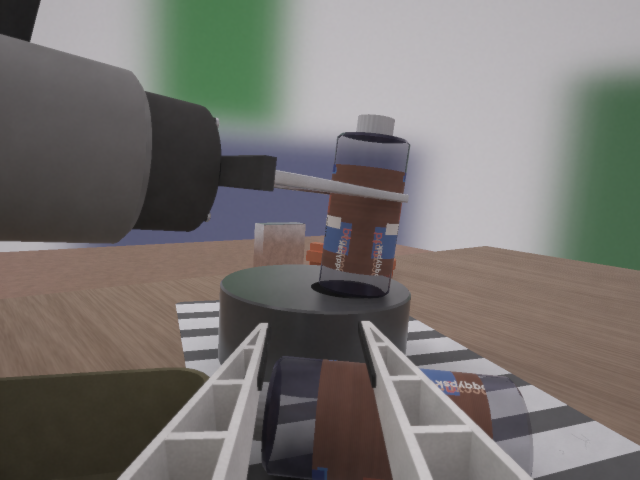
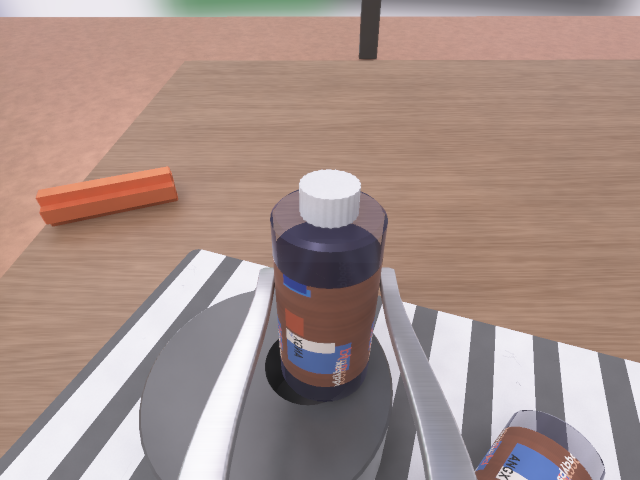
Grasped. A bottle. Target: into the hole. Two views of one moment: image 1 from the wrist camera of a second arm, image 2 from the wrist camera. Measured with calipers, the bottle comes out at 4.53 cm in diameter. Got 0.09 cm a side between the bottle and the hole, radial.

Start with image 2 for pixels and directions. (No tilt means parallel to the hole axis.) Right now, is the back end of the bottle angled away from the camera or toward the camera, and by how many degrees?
Away from the camera, 3.6 degrees
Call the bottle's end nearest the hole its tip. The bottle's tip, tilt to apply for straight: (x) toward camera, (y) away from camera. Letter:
y
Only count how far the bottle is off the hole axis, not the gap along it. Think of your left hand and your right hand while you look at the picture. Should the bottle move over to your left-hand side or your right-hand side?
It should move over to the left-hand side.
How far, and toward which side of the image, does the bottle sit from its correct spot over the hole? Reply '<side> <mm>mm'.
right 8.0mm
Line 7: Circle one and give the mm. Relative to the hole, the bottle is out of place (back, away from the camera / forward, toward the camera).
Forward, toward the camera, 2.3 mm
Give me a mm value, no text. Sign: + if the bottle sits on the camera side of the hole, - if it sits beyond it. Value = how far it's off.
2.3
